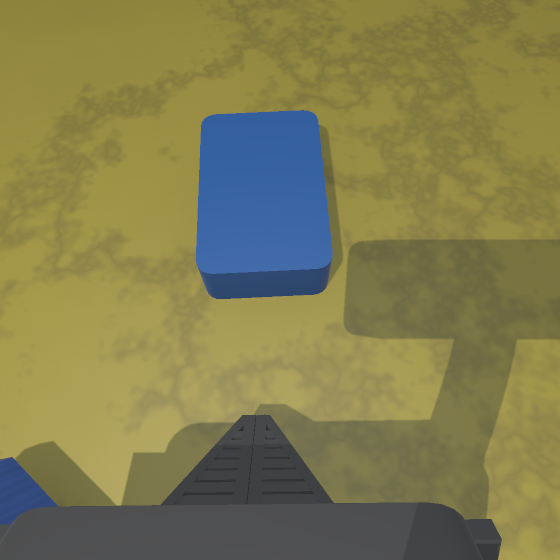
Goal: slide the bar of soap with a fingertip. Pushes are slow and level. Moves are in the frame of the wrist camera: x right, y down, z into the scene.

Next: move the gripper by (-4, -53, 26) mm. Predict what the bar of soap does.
It slides along with almost no turn.

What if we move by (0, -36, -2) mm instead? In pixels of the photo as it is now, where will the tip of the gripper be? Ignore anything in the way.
(256, 312)
